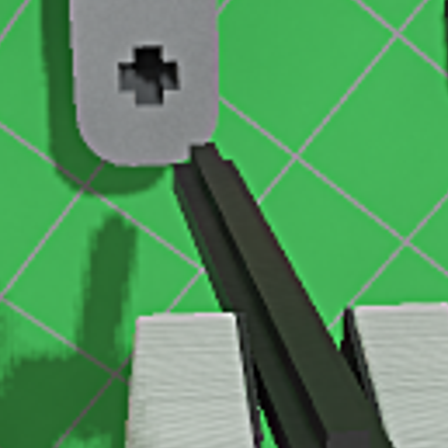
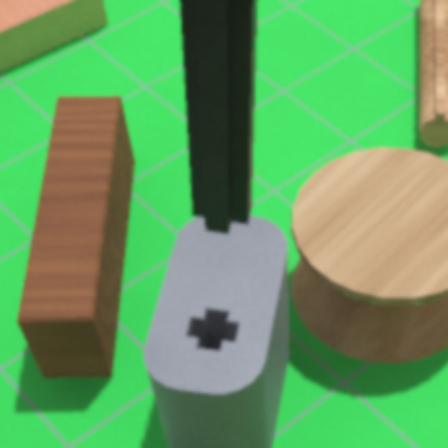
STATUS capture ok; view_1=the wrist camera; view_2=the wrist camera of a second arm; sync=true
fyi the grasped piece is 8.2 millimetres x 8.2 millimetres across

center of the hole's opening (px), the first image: (148, 77)
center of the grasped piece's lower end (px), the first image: (201, 173)
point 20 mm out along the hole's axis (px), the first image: (154, 111)
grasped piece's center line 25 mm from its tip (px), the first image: (233, 238)
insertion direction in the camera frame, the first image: [-0.04, -0.47, 0.88]
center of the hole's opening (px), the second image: (212, 329)
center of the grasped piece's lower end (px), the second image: (222, 211)
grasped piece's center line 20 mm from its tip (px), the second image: (220, 94)
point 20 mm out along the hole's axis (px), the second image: (201, 254)
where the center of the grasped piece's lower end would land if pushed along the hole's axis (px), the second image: (237, 353)
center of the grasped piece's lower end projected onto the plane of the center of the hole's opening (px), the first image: (185, 105)
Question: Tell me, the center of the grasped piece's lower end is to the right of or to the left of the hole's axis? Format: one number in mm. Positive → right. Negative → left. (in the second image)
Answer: 4.0
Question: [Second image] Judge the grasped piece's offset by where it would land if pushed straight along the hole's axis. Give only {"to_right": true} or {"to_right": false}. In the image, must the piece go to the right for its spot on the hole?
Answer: {"to_right": false}
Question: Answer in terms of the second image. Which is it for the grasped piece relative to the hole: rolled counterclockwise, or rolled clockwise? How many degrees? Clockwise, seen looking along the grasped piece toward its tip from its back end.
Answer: 0°
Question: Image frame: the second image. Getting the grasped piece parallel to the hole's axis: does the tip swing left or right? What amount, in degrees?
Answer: 4° right
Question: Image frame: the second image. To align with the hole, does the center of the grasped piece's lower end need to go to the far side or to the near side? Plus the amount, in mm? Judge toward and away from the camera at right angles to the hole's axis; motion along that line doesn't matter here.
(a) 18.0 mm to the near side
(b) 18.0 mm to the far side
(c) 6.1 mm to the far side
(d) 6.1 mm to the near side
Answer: c
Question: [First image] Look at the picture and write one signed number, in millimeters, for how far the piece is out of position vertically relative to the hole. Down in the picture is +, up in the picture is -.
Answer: +4.5 mm
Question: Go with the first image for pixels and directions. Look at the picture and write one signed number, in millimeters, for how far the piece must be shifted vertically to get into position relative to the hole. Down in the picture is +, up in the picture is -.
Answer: -4.5 mm
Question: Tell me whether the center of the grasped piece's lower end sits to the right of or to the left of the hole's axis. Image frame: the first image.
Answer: right
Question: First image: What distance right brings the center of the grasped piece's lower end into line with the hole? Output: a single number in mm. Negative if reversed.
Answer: -5.7
